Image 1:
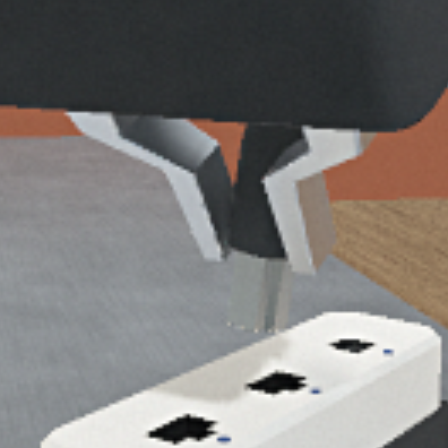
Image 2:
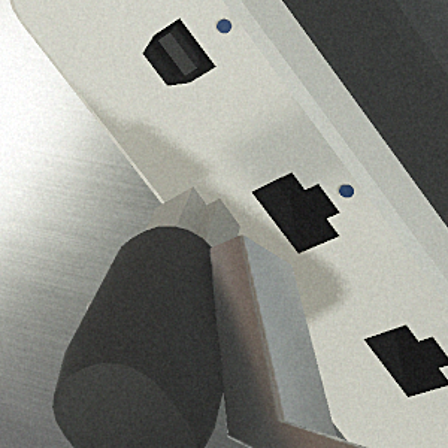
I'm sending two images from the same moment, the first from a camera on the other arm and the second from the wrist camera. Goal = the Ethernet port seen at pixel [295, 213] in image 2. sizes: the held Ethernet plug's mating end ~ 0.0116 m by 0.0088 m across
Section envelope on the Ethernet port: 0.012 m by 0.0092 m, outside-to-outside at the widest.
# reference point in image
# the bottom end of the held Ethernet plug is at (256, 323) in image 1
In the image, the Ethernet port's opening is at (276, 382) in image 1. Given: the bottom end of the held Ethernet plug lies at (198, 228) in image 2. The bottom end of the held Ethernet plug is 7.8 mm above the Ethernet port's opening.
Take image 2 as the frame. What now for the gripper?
Tilt the held Ethernet plug's tail end 7° away from the viewer, pivoting on its tip. Shift the held Ethernet plug 12.2 mm to the right and 2.6 mm toward the viewer. Then guide it straight in.
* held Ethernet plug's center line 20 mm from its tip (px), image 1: (271, 224)
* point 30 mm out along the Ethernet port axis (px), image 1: (280, 224)
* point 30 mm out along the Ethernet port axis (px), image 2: (261, 354)
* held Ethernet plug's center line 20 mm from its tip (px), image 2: (169, 306)
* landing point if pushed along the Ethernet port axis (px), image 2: (210, 199)
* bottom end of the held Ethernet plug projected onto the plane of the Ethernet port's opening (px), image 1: (255, 361)

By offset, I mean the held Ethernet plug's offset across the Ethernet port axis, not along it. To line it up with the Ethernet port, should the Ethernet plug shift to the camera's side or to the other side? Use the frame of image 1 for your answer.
the camera's side

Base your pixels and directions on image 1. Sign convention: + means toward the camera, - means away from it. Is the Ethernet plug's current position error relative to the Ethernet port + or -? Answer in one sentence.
The error is -.

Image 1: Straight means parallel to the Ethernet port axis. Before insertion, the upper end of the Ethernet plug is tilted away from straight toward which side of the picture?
Right
